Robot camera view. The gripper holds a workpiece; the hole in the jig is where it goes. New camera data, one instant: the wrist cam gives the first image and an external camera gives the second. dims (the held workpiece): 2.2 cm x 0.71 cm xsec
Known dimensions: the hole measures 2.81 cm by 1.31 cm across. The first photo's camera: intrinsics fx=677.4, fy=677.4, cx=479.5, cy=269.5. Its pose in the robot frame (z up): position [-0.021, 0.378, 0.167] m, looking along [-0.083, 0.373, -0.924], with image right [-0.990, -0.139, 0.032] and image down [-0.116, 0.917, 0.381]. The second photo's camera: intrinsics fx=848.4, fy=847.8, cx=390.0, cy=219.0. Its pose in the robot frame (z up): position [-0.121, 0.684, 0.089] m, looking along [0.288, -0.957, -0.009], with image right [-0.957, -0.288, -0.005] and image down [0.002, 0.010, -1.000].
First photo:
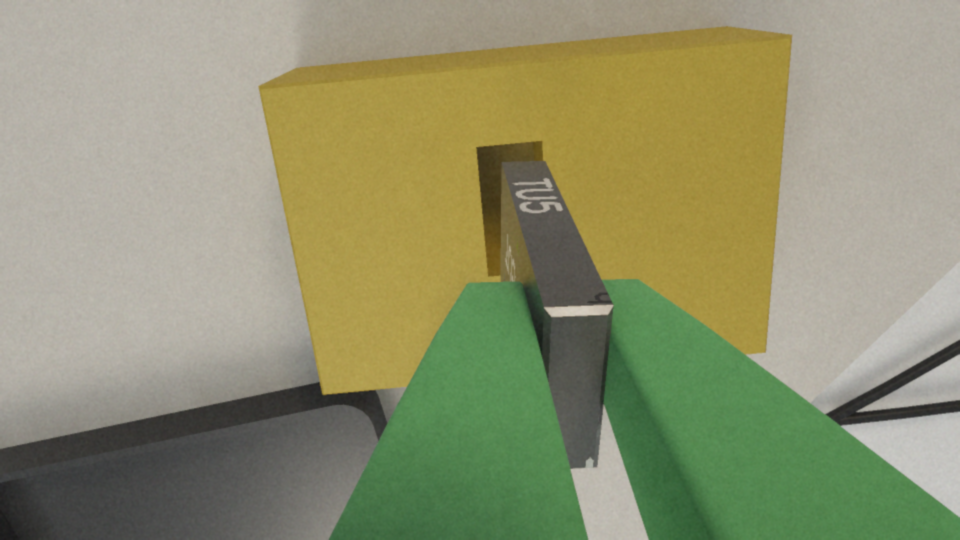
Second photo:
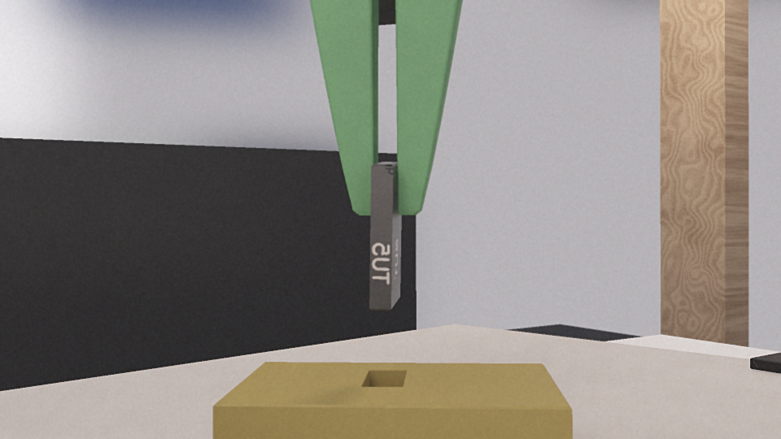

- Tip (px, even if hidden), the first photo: (521, 222)
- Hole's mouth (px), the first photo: (514, 211)
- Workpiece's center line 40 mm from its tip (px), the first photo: (562, 357)
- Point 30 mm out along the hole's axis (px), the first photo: (528, 266)
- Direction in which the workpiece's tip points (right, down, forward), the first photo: [-0.07, -0.46, 0.88]
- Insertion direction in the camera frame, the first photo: [-0.03, -0.38, 0.92]
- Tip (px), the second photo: (385, 304)
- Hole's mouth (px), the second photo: (385, 378)
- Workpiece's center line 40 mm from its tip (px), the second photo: (387, 185)
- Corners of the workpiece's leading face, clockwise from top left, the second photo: (381, 298), (398, 298), (389, 310), (371, 310)
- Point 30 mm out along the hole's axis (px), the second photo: (384, 287)
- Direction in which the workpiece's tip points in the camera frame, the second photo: [-0.01, 0.99, 0.10]
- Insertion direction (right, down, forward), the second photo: [0.01, 1.00, 0.01]
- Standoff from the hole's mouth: 23.8 mm
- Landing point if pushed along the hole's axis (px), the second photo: (385, 374)
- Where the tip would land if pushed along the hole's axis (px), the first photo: (511, 185)

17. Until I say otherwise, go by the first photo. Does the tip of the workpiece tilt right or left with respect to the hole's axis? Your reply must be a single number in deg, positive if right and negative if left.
0

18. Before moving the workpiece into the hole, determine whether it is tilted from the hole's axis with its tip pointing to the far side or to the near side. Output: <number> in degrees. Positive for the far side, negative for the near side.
-5

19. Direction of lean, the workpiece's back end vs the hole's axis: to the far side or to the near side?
Far side

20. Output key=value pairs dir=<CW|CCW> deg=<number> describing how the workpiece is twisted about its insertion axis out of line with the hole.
dir=CW deg=5

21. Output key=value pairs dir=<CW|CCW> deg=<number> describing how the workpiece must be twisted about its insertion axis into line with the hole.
dir=CCW deg=5

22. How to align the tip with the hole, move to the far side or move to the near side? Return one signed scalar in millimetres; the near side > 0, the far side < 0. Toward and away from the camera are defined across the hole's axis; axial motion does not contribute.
-5.5

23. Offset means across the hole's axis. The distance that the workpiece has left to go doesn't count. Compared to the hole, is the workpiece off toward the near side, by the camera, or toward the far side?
Toward the near side, 5.5 mm.

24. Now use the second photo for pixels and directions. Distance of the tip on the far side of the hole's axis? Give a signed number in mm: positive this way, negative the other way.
5.6

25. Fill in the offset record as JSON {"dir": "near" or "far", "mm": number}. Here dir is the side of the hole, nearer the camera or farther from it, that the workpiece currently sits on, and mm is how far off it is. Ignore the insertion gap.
{"dir": "far", "mm": 5.6}
